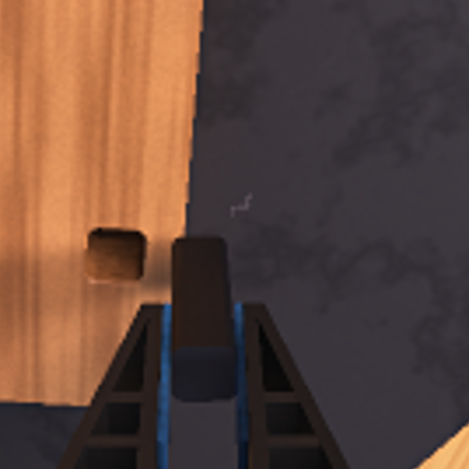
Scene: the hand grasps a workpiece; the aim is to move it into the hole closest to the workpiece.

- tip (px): [199, 260]
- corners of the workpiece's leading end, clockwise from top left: [171, 236], [226, 236], [226, 284], [172, 285]
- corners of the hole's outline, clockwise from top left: [87, 228], [146, 232], [142, 283], [85, 280]
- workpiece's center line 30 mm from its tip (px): [203, 360]
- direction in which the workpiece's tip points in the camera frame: [-0.02, -0.49, 0.87]
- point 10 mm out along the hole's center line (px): [112, 286]
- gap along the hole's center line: 0.2 mm
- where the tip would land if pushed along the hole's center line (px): [199, 260]
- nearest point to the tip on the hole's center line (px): [115, 257]
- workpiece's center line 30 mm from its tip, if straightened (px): [203, 360]

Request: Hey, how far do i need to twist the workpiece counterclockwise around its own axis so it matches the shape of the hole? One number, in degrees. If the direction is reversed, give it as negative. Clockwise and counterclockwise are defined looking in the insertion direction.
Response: -4.5

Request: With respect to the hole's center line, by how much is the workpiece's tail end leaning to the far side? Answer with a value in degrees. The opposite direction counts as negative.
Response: 0.0

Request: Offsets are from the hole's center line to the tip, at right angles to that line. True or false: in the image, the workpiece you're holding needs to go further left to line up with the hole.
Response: True
